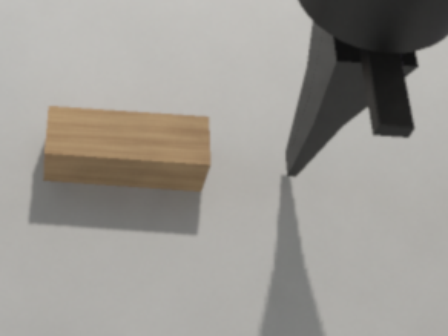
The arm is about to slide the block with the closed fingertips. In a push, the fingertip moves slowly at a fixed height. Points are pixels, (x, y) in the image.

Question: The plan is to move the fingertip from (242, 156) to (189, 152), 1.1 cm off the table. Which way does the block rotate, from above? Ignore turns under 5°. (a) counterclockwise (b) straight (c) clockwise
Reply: b

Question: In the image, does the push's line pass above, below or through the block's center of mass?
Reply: Through it

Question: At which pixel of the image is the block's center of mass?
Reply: (125, 148)
